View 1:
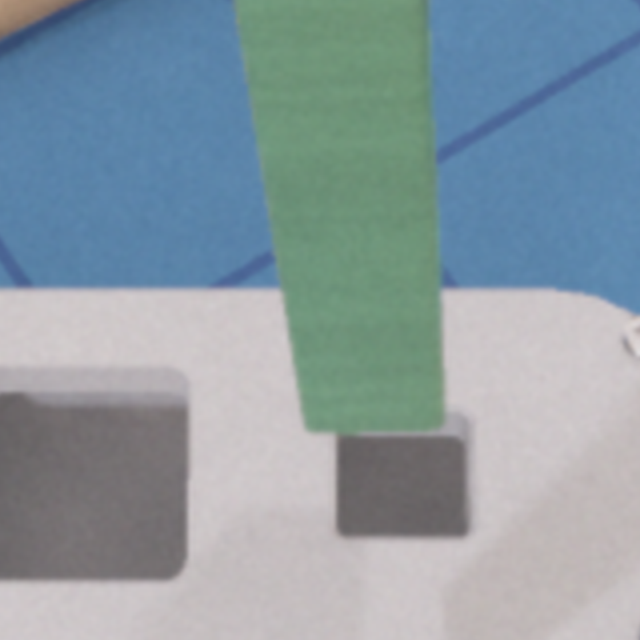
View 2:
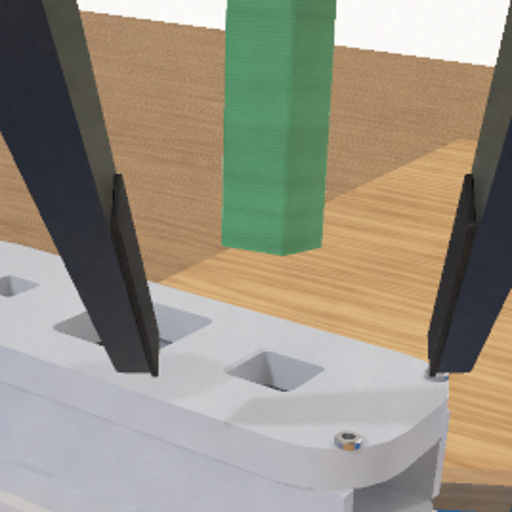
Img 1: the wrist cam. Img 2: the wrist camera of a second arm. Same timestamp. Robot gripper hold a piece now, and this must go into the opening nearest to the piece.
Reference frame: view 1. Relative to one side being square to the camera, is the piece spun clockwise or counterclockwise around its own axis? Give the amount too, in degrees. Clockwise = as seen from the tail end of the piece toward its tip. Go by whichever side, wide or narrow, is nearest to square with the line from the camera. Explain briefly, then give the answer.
Across its tip, its midline runs from (302, 371) to (445, 367)
Square to the camera, that would run from (302, 376) to (444, 362)
So it's rolled about 5° clockwise
So: 5° clockwise
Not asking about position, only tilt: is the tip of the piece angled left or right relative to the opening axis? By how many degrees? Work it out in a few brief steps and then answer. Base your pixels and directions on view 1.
Tip at (373, 369)
30 mm back along its center line: (354, 182)
If it were straight, that would be at (382, 225)
The difference has a component of 31.2 px left
At about 12.69 px/mm, that's 31.2 / 12.69 = 2.5 mm
Its tail end leans asin(2.5 / 30) = 5° that way, so its tip points right
So: 5° right
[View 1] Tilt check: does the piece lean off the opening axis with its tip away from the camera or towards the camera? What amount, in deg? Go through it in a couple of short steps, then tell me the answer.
Tip at (373, 369)
30 mm back along its center line: (354, 182)
If it were straight, that would be at (382, 225)
The difference has a component of 43.4 px away from the camera
At about 11.42 px/mm, that's 43.4 / 11.42 = 3.8 mm
Its tail end leans asin(3.8 / 30) = 7° that way, so its tip points towards the camera
So: 7° towards
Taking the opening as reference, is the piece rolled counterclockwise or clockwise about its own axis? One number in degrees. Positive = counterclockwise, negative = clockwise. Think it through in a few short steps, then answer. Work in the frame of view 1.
Across its tip, its midline runs from (302, 371) to (445, 367)
Matched to the opening, that would run from (302, 371) to (445, 367)
So it's rolled about 0°
So: 0
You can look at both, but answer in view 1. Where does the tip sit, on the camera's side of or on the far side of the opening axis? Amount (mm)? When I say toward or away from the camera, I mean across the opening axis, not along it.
2.5 mm to the far side
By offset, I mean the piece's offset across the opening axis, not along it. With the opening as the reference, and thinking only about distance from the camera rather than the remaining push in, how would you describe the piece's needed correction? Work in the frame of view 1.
Closer to the camera
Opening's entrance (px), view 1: (403, 472)
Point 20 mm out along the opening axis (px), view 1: (410, 398)
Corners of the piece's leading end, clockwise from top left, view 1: (303, 311), (443, 306), (446, 430), (302, 434)
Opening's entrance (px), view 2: (276, 368)
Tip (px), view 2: (272, 246)
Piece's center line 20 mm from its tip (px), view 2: (277, 117)
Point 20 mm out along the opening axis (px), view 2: (279, 255)
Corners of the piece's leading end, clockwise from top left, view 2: (218, 245), (261, 237), (324, 247), (283, 256)
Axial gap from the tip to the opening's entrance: 20.2 mm
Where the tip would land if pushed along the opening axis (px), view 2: (269, 358)
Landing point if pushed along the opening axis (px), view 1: (369, 446)
